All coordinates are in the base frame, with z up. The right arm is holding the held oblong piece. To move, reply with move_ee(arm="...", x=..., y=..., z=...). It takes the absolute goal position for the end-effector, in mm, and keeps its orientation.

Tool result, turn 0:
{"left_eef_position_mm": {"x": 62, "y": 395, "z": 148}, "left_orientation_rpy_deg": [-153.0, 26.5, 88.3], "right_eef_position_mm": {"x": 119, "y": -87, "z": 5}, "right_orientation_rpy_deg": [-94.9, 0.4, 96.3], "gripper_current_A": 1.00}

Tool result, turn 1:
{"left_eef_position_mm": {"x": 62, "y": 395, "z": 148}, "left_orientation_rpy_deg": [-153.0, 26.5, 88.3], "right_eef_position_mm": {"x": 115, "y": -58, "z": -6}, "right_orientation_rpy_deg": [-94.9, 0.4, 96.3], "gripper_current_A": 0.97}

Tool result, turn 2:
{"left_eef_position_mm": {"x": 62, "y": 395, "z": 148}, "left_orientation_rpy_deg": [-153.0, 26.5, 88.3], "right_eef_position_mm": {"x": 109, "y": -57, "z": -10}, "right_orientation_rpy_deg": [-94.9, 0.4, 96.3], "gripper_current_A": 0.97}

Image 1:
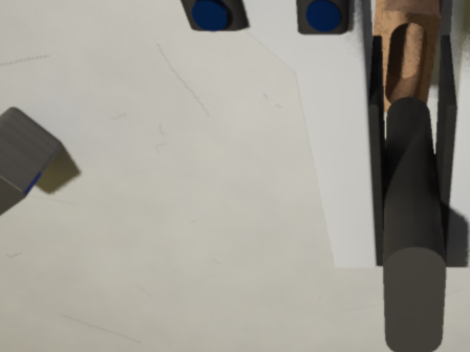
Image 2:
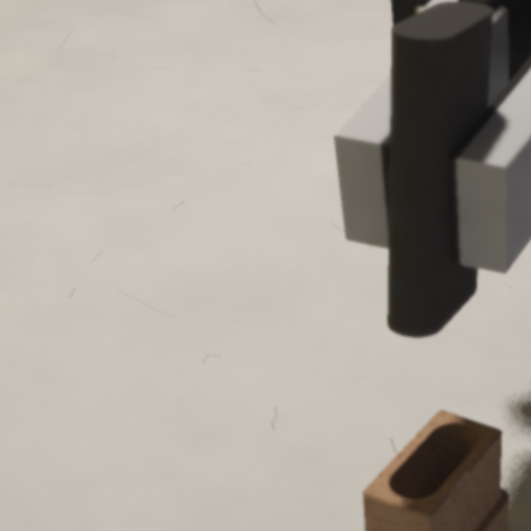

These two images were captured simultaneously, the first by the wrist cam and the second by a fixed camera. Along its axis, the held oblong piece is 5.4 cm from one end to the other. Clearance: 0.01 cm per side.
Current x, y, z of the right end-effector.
{"x": 109, "y": -57, "z": -10}
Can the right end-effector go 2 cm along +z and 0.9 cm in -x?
move_ee(arm="right", x=100, y=-57, z=10)
